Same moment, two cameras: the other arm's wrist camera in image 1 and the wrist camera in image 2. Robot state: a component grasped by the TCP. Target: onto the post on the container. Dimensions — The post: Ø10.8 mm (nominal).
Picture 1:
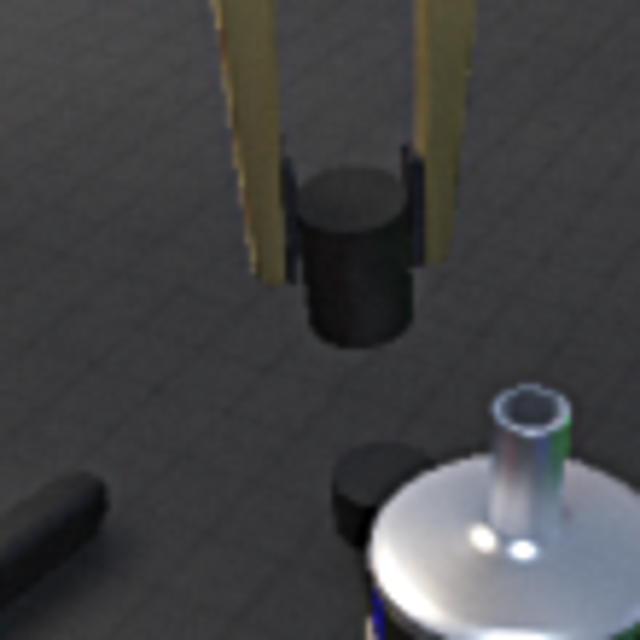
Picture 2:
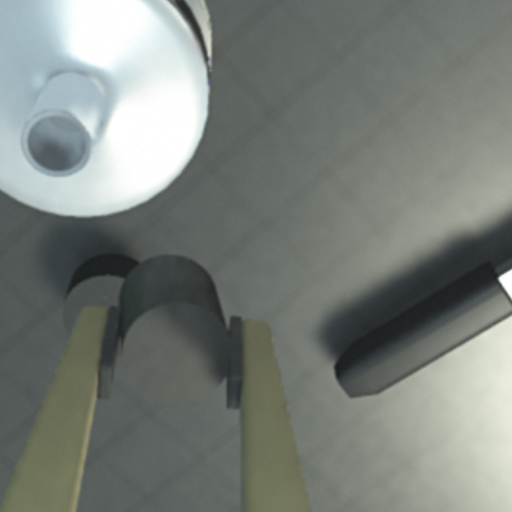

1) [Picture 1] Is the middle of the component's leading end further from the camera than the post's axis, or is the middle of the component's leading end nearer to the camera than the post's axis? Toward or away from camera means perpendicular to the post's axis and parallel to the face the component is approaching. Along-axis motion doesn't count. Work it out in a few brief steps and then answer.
Picture 1: leading end at (361,315), post at (531,408)
Picture 2: leading end at (168,300), post at (56,143)
Let g be the gap along the axis, d the offset away from picture 1's camera, and s the offset to the right in picture 1
s ≈ -24.6 mm
In picture 1 it looks 11.9 mm out along the axis: 0.81 g + 0.59 d + 0.04 s = 11.9
In picture 2 it looks 16.2 mm out along the axis: 0.35 g + 0.94 d + 0.02 s = 16.2
Solving: g = 4.1 mm, d = 16.2 mm
Answer: Further
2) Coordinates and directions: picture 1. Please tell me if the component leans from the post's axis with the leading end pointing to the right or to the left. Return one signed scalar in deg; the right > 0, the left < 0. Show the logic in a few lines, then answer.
Leading end at (361,315)
20 mm back along its center line: (351,206)
If it were straight, that would be at (360,195)
The difference has a component of 8.2 px to the left
At about 7.17 px/mm, that's 8.2 / 7.17 = 1.1 mm
Its rear end leans asin(1.1 / 20) = 3° that way, so its leading end points to the right
Answer: 3
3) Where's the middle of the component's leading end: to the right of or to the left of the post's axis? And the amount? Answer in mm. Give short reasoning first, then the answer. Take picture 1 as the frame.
Leading end at (361,315), post at (531,408)
Gap along the axis ≈ 4.2 mm
Pushed straight on, it lands at (361,339)
Its miss has a component of 171.6 px to the left
Scale that way ≈ 6.98 px/mm
Offset = 171.6 / 6.98 = 24.6 mm
Answer: 24.6 mm left
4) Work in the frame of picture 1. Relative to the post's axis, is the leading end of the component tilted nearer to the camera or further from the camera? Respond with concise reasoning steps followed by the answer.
If it were straight, the component would be seen about 57° from end-on
It's seen about 49° from end-on
Its rear end leans 57 - 49 = 8° nearer to the camera, so its leading end points further from the camera
Answer: Further
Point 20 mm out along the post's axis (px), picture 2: (37,192)
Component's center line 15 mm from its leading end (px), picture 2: (174,336)
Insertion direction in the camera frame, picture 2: [0.00, -0.44, 0.90]
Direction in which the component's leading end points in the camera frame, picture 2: [-0.11, -0.35, 0.93]
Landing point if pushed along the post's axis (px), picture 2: (169,288)
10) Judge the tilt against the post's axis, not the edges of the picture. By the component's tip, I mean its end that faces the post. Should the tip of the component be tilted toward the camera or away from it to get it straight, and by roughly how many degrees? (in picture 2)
Toward the camera, 7°
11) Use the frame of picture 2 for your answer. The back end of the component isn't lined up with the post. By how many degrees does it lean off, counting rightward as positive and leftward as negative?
+4°
